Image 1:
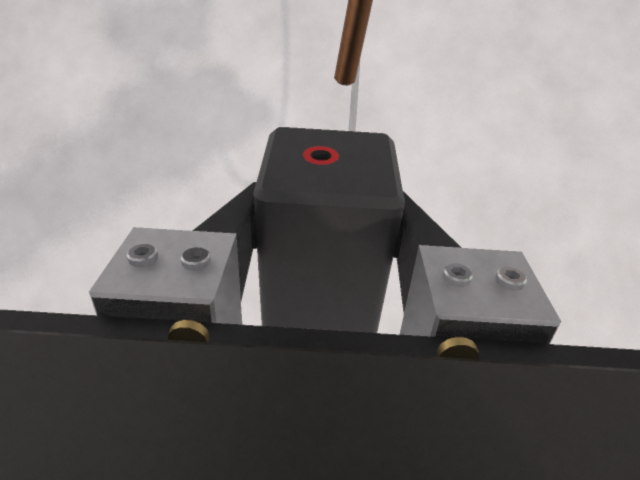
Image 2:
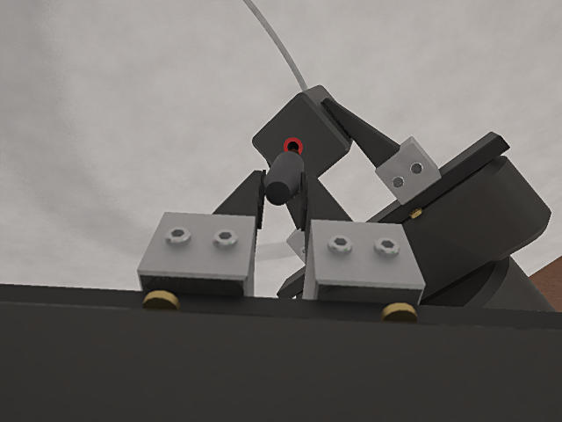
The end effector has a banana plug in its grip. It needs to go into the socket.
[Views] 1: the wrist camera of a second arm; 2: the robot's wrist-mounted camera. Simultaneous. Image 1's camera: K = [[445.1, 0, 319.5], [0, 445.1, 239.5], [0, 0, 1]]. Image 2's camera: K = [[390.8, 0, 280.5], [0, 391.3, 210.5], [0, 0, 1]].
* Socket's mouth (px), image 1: [320, 155]
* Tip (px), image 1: [344, 82]
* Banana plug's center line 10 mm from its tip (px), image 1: [355, 26]
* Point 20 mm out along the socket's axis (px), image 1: [326, 58]
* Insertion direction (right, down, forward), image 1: [-0.05, 0.76, 0.65]
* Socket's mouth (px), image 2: [293, 147]
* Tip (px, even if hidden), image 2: [293, 154]
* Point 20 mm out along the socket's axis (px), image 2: [280, 159]
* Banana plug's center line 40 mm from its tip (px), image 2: [280, 186]
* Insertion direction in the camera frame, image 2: [0.24, -0.35, 0.91]
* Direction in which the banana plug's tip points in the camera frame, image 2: [0.11, -0.33, 0.94]
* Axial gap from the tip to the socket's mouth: 17 mm
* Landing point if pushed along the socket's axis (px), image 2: [302, 144]
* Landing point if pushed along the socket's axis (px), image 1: [337, 160]
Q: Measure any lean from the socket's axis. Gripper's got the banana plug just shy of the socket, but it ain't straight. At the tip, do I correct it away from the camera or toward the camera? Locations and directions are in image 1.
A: Toward
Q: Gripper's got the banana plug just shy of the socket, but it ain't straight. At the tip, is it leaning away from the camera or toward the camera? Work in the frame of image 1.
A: Away
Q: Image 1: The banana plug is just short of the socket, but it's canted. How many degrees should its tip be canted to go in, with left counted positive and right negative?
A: -6°
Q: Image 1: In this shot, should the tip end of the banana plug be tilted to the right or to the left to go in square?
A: It should be tilted to the right.
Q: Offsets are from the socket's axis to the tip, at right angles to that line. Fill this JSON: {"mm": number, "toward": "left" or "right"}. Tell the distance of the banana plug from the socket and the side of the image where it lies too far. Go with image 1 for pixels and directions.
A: {"mm": 4, "toward": "right"}
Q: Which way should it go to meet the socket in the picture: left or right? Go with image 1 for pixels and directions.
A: Left
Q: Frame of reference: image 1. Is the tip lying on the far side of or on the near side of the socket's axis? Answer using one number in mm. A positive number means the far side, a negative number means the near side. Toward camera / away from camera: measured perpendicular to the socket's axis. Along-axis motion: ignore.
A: -2
